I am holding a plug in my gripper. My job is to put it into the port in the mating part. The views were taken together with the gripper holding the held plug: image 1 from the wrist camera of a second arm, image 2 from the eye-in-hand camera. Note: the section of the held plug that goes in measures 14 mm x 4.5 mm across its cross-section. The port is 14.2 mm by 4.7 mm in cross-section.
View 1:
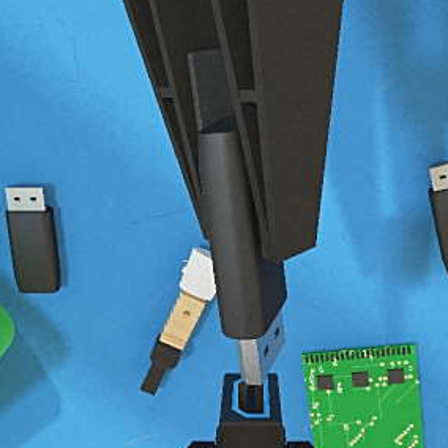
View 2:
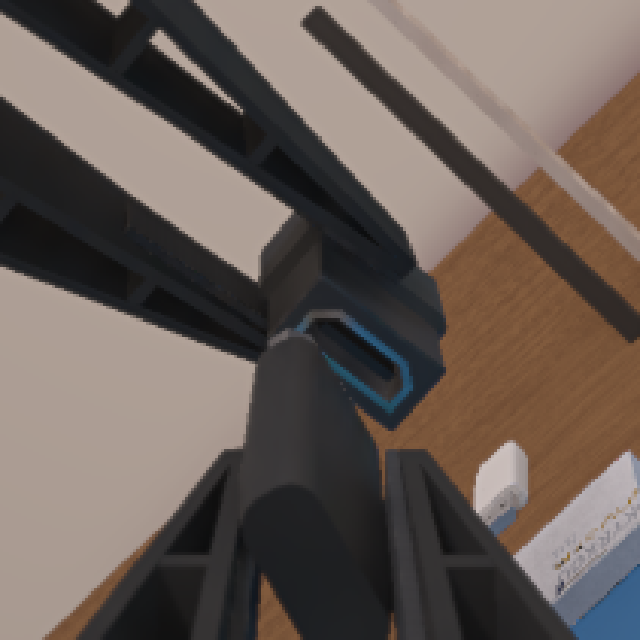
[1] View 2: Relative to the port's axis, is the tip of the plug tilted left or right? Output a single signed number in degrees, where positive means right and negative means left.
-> 1
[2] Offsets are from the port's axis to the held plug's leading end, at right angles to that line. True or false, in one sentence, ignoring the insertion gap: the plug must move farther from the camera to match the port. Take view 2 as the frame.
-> True, it must move farther from the camera.
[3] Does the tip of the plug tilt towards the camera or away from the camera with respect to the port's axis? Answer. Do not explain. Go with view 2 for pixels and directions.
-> Away
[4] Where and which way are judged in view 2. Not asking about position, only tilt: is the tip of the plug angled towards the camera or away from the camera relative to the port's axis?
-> Away
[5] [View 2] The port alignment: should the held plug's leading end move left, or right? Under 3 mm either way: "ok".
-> Right
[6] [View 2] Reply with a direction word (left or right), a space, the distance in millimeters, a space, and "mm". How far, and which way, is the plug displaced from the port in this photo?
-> left 4.9 mm
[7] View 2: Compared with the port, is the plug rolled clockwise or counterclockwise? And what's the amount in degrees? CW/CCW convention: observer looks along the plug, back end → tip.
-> Clockwise, 20°
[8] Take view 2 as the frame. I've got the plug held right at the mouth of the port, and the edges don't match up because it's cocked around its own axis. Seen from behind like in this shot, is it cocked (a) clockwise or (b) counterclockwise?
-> a
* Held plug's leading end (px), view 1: (262, 362)
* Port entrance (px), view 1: (250, 395)
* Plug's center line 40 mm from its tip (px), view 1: (234, 139)
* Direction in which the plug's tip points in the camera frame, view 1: [0.12, 0.96, 0.24]
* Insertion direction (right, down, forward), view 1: [0.00, 0.99, 0.12]
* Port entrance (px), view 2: (357, 355)
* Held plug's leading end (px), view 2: (317, 381)
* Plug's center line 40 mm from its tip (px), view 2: (315, 560)
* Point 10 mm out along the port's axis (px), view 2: (361, 401)
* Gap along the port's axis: 0.0084 m
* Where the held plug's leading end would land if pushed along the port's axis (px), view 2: (315, 344)
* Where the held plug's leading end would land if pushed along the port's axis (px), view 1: (262, 408)
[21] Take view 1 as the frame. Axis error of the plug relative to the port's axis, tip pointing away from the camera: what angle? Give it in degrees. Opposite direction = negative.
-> 7
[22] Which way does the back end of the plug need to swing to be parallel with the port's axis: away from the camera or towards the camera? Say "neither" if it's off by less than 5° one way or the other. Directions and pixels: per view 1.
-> Away
